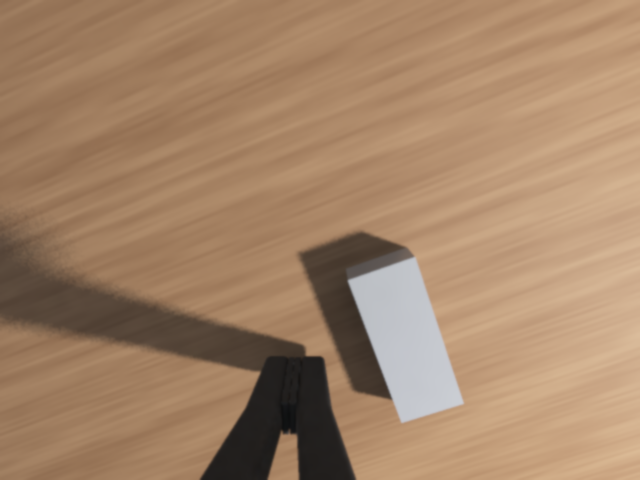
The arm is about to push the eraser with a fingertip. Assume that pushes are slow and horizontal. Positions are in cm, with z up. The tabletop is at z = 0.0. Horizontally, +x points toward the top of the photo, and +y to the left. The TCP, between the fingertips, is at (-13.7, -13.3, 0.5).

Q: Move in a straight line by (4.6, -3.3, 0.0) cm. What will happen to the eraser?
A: It slides, and turns clockwise by about 40° (seen from above).
